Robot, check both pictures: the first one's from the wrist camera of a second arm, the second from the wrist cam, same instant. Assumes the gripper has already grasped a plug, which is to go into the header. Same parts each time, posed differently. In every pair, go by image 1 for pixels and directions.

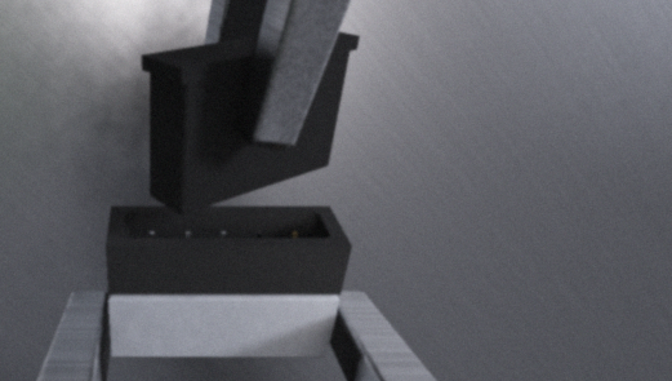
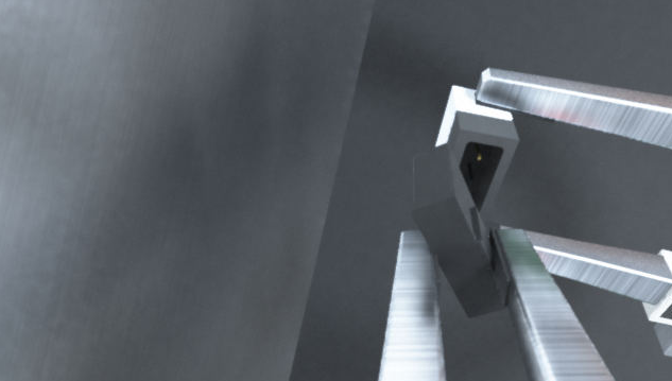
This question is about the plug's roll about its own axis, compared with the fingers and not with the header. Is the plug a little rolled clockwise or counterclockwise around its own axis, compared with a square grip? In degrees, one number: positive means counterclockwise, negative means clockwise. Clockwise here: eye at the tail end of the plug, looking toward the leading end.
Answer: 23
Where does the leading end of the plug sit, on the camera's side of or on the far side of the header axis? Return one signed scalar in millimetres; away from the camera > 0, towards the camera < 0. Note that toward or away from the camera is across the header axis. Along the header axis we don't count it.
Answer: 4.5
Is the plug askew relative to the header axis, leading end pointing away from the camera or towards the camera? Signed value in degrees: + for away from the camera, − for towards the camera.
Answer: 0
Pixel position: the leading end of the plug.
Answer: [243, 180]

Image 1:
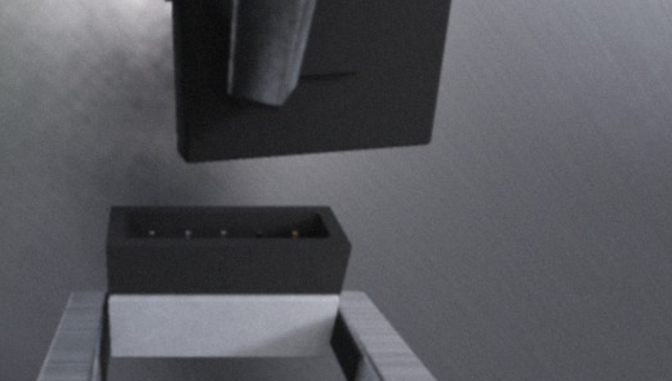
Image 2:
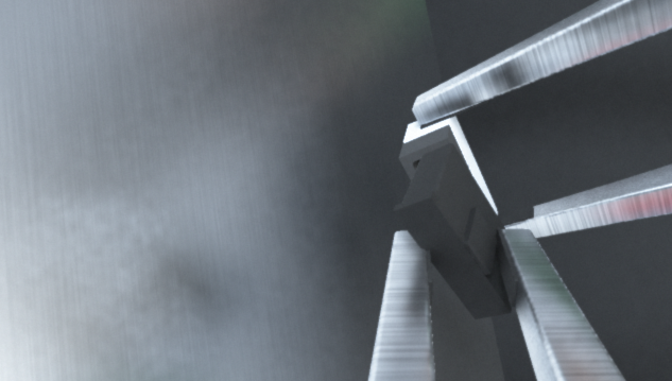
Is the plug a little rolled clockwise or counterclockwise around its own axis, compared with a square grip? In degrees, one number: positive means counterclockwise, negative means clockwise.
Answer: 33
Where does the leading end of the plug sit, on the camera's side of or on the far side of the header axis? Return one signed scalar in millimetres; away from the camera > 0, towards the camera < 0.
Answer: -7.4
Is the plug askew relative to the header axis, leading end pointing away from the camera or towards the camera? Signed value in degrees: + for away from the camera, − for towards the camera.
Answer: -10
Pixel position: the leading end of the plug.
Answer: [300, 148]

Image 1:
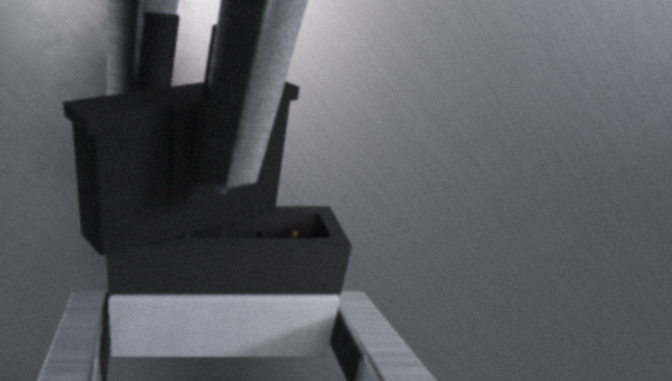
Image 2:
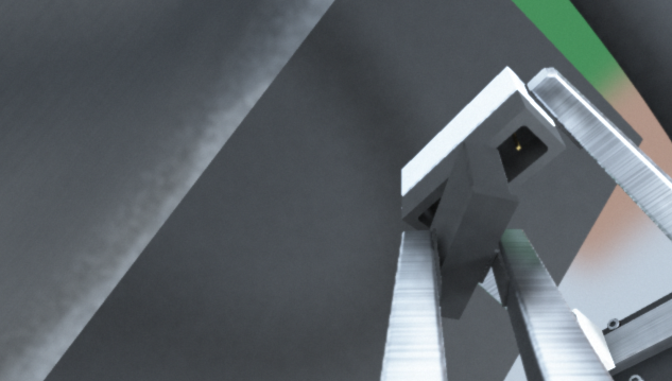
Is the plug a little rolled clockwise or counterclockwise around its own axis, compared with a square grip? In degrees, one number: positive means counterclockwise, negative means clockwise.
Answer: -15
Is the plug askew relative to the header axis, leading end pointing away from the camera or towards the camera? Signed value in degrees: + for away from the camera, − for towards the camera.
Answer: 0
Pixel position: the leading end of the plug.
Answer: [181, 222]

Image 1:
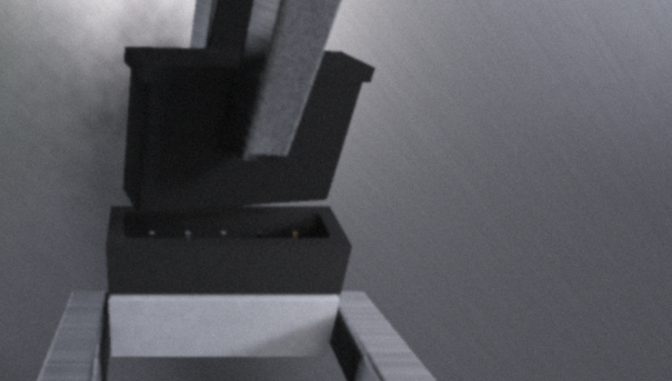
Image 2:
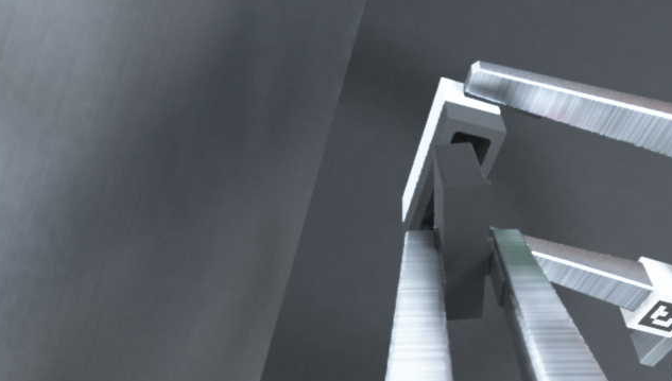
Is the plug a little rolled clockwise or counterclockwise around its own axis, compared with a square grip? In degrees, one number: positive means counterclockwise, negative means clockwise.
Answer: 2
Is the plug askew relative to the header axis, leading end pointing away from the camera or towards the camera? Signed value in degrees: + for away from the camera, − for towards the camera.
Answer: 0
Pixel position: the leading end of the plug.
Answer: [227, 194]
